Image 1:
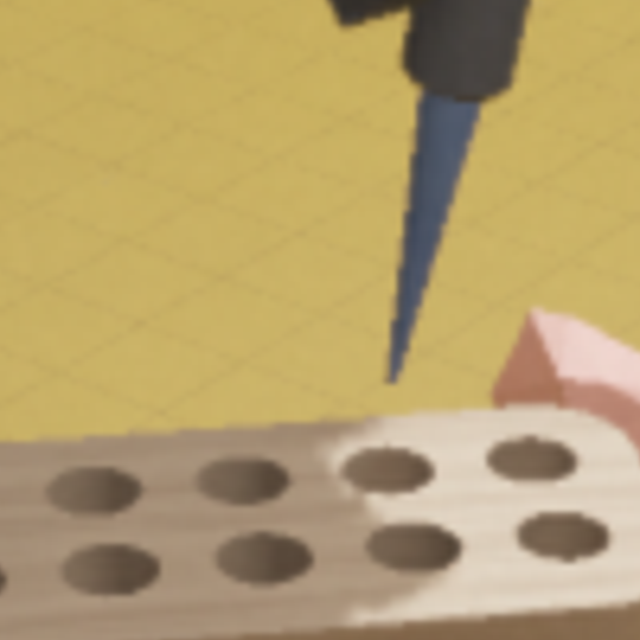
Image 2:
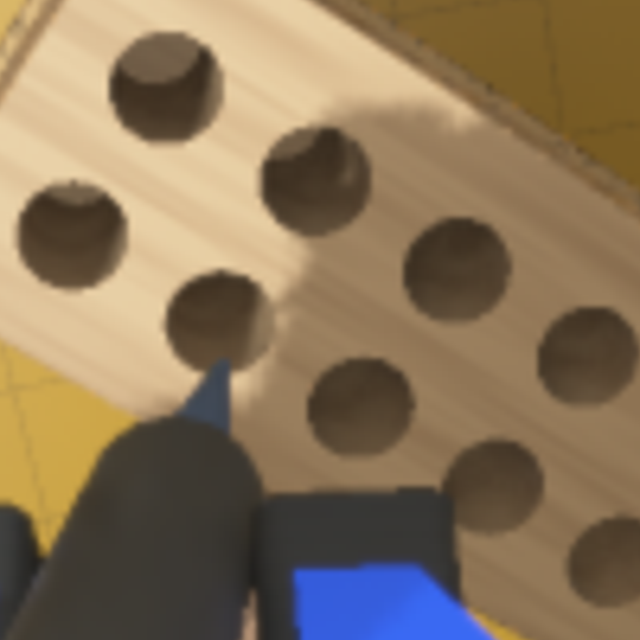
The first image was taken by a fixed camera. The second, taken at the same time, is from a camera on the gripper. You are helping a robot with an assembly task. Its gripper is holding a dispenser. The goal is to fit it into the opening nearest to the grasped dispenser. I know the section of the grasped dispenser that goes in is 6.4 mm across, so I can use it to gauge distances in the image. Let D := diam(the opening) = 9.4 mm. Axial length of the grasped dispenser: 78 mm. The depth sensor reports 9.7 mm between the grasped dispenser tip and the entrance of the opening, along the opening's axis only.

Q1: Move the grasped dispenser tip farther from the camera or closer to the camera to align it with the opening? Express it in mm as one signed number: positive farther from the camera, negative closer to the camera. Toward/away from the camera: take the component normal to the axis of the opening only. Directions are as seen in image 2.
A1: 0
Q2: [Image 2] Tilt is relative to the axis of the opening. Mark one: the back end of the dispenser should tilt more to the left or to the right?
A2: right
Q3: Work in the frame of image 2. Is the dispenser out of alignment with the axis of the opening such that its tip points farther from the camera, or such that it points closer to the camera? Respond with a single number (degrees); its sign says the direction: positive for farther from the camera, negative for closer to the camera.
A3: 6
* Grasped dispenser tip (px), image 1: [391, 381]
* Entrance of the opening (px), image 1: [388, 470]
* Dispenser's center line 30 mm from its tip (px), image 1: [451, 96]
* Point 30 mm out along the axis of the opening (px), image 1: [395, 194]
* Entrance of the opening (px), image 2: [220, 323]
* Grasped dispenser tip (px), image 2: [222, 365]
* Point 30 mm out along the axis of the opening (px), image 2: [250, 459]
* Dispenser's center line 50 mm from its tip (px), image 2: [135, 619]
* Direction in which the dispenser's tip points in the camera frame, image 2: [0.08, -0.31, 0.95]
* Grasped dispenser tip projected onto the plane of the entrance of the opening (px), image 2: [214, 328]
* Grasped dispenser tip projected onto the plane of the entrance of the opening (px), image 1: [389, 467]
